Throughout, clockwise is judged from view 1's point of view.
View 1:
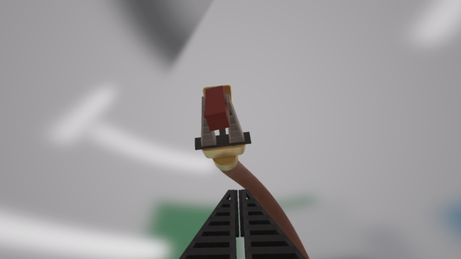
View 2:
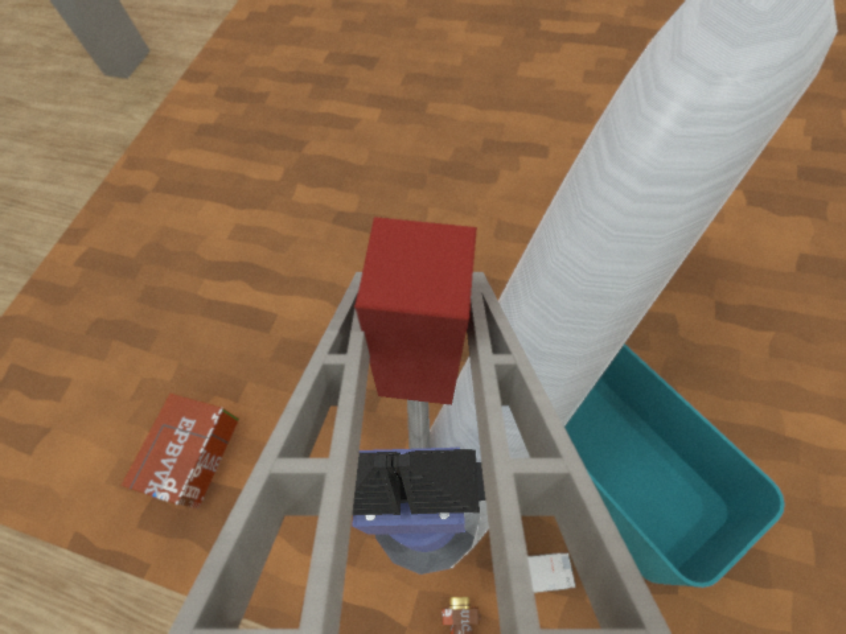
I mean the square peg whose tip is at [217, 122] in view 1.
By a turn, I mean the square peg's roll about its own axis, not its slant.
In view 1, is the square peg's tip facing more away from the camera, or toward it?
toward

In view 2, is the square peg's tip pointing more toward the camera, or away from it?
away

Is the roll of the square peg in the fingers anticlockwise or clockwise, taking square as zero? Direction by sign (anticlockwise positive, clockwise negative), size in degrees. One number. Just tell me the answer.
7

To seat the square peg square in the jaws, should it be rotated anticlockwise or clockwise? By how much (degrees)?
clockwise, 7°
